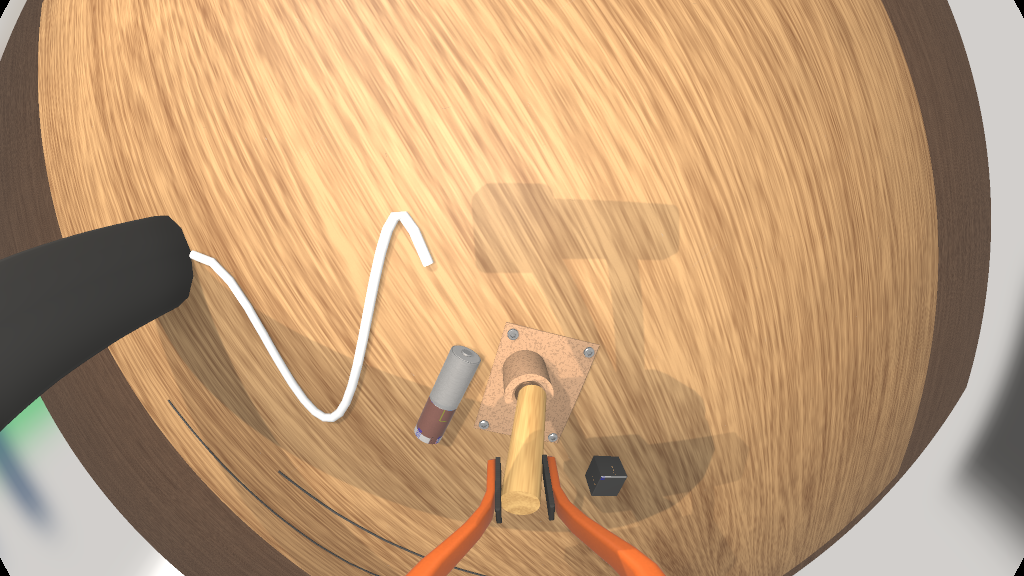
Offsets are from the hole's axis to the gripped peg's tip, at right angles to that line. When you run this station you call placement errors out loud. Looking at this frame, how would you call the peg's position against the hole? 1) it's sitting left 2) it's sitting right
2
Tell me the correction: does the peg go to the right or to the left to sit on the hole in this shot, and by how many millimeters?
To the left, 1.5 millimeters
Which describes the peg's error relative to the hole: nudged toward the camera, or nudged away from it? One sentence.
It's nudged toward the camera.
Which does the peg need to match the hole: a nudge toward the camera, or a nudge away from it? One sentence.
It needs a nudge away from the camera.
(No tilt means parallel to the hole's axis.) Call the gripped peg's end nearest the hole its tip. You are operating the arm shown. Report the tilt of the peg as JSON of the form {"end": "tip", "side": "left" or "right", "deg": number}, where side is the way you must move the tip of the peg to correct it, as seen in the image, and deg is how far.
{"end": "tip", "side": "left", "deg": 10}
